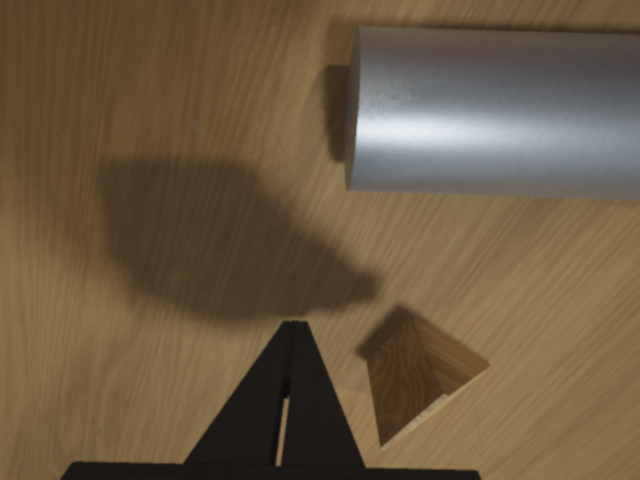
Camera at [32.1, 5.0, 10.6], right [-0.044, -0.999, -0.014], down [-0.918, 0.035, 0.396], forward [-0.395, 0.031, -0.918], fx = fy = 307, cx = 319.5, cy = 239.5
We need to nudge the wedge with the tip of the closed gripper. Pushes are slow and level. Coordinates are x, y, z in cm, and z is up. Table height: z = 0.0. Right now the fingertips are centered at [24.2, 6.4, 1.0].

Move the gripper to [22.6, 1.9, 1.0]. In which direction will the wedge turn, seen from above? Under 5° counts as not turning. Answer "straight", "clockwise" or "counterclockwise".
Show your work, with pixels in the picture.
The push goes from [295, 328] to [410, 358].
In the picture, it goes mostly right.
The center of mass is at [424, 379]. Projected to the push's height, it's at [422, 373].
The push's line passes above the center of mass.
Pushing right, above the center of mass, turns it clockwise.
Answer: clockwise
